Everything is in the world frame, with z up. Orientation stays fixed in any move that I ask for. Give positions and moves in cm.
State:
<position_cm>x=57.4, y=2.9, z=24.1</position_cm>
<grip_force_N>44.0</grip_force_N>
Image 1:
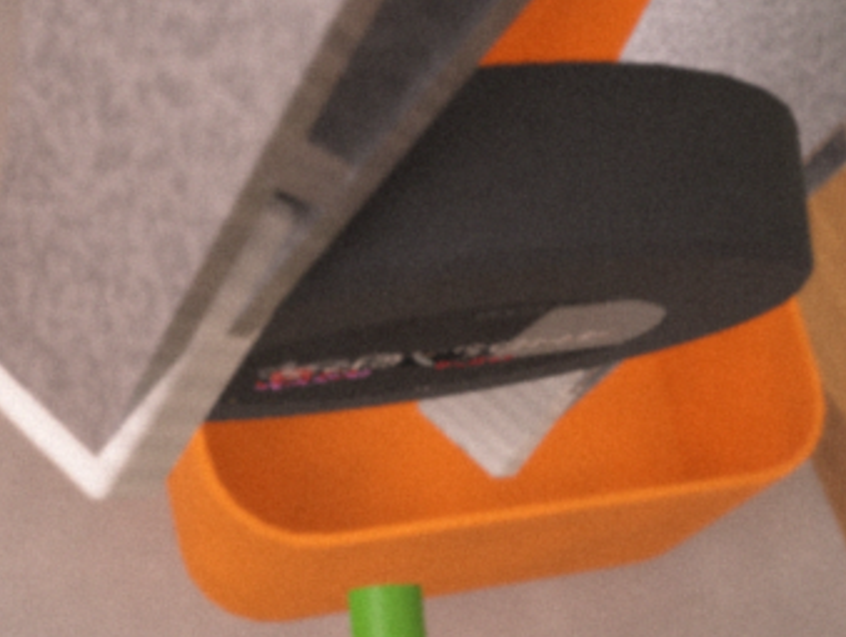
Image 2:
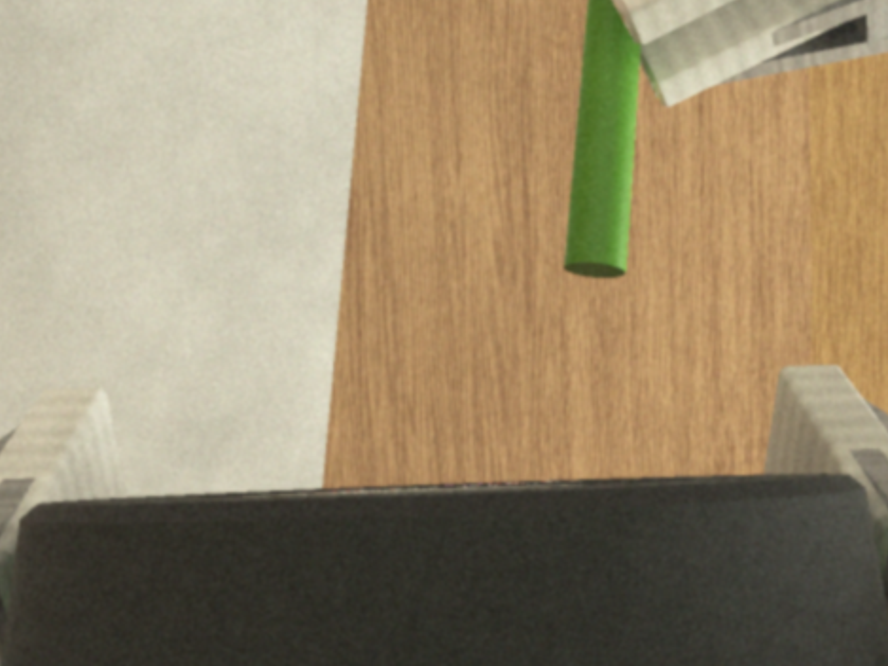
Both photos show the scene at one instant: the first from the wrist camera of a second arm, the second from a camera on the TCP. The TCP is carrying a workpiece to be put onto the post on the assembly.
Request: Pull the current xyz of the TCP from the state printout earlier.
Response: x=57.4, y=2.9, z=24.1
